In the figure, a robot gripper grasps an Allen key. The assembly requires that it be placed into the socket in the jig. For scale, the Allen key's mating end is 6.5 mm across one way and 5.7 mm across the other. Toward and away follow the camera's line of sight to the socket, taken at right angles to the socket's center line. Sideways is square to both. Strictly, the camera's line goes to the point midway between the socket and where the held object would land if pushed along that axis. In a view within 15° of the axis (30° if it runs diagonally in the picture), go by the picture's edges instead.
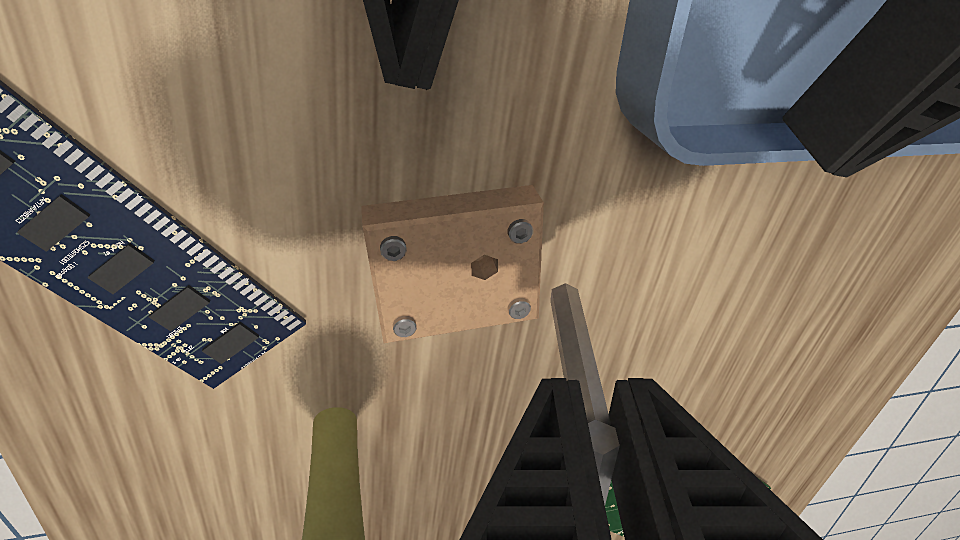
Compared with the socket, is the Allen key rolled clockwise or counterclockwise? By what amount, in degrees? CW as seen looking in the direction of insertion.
Clockwise, 2 degrees
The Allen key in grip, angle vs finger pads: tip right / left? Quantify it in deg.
0 degrees
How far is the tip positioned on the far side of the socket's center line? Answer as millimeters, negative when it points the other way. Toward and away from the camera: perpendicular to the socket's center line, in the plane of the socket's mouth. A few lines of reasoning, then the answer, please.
Tip at (563, 294), socket at (484, 267)
Gap along the axis ≈ 9.5 mm
Pushed straight in, it lands at (550, 269)
Its miss has a component of 29.4 px farther from the camera
Scale that way ≈ 3.45 px/mm
Offset = 29.4 / 3.45 = 8.5 mm
So: 8.5
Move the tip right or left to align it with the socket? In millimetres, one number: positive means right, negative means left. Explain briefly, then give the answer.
Tip at (563, 294), socket at (484, 267)
Gap along the axis ≈ 9.5 mm
Pushed straight in, it lands at (550, 269)
Its miss has a component of 58.7 px right
Scale that way ≈ 4.39 px/mm
Offset = 58.7 / 4.39 = 13.4 mm
So: -13.4
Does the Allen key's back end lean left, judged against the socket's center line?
Yes
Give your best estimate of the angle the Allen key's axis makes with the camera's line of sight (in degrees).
39 degrees
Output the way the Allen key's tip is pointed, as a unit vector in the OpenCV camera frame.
[0.00, -0.58, 0.81]
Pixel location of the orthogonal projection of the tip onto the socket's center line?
(494, 292)
